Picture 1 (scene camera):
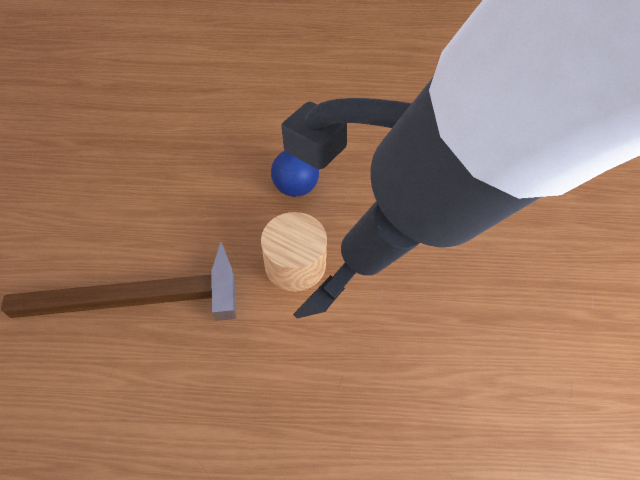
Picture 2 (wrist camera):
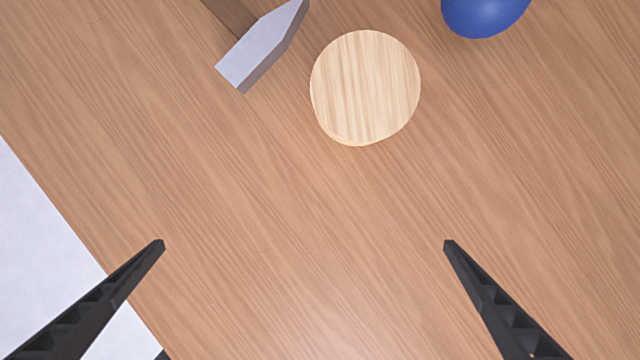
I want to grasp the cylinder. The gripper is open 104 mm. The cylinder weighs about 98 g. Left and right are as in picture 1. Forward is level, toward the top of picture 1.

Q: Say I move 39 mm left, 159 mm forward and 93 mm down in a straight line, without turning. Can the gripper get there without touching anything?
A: No.
